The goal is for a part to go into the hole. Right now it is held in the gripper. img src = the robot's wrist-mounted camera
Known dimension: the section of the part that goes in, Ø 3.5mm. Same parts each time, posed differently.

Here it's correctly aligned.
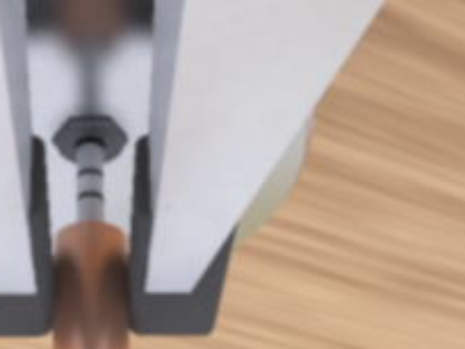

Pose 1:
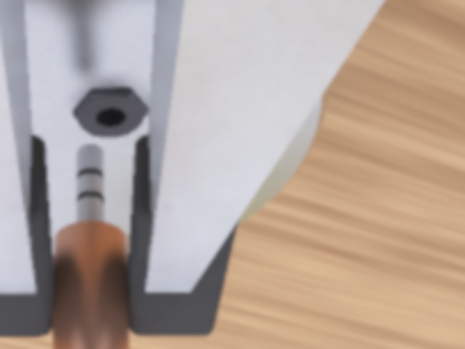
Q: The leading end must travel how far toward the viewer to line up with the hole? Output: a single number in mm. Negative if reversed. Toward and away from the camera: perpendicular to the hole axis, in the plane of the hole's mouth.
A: -0.3

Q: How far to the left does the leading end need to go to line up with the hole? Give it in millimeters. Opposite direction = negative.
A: -2.9

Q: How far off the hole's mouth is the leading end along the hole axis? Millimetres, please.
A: 5.2 mm

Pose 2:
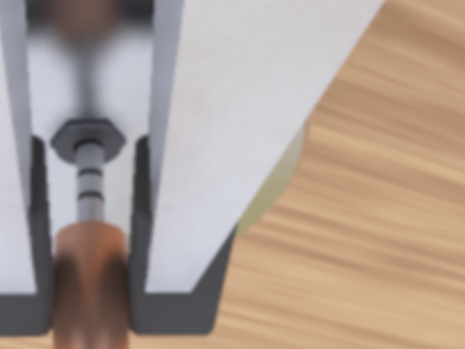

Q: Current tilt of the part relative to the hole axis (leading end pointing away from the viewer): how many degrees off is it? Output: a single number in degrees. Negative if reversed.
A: 2

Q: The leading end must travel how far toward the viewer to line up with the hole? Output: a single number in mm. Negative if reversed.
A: 0.0

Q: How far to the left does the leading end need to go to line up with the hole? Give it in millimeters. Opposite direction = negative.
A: 0.3

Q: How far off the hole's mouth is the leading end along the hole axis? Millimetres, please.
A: 0.2 mm

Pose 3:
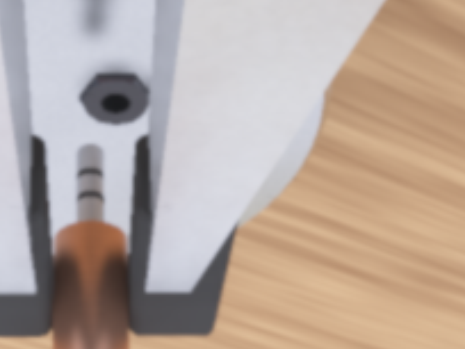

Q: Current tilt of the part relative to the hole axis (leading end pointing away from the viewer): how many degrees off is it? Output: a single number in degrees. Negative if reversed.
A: -2

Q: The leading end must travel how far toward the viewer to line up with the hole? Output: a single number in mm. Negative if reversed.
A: -1.7

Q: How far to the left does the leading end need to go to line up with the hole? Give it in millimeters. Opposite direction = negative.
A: -3.3

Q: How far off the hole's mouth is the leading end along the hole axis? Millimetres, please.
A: 9.4 mm

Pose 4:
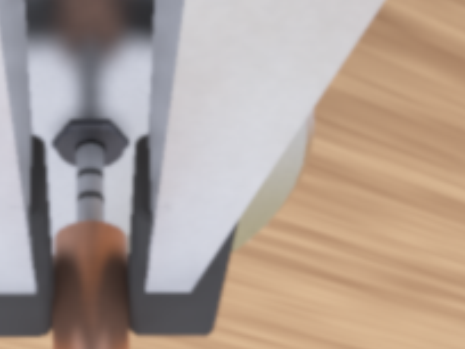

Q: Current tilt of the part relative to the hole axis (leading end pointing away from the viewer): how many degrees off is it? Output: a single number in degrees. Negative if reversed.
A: 0

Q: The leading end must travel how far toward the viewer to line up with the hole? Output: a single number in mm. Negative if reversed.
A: -0.1

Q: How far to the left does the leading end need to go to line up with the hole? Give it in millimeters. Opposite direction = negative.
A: -0.1

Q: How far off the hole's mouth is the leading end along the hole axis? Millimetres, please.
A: 0.2 mm

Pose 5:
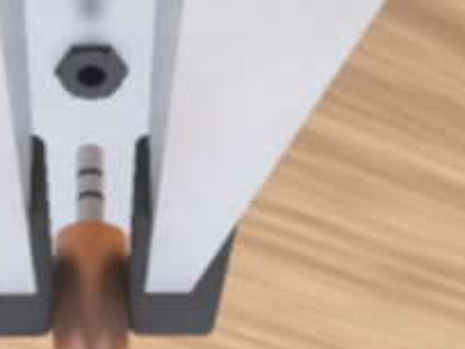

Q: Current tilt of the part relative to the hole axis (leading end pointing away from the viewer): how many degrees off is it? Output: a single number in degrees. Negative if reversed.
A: -5

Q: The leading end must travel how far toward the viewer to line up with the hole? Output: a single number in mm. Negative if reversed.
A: 1.7

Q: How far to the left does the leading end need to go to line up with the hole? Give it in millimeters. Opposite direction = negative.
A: -0.1

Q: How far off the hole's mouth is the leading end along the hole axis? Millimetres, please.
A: 11.5 mm

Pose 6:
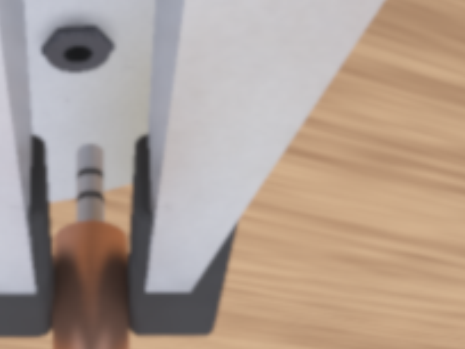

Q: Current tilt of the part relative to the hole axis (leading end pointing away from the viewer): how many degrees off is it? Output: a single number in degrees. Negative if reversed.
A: 7

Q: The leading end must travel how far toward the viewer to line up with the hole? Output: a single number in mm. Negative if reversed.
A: -1.5

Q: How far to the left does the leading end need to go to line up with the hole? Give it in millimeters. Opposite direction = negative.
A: 0.8

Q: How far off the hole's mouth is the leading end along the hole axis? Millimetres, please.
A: 15.7 mm

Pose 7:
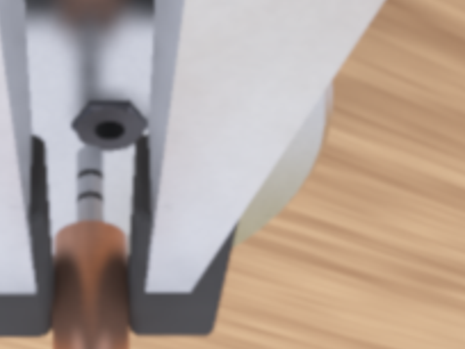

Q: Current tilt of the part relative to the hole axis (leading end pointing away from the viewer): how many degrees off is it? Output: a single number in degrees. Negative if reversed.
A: 1

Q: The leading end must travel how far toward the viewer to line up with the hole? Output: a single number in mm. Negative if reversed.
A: 1.0

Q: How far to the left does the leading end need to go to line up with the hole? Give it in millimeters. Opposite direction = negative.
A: -2.6

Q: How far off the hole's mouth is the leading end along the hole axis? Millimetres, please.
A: 2.5 mm
